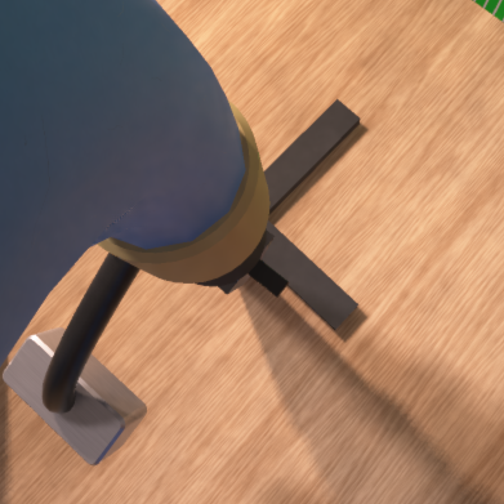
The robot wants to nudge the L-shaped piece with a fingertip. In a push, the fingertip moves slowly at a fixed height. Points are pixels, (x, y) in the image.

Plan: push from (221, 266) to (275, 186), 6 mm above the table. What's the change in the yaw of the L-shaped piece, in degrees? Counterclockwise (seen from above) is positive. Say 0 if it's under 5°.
-21
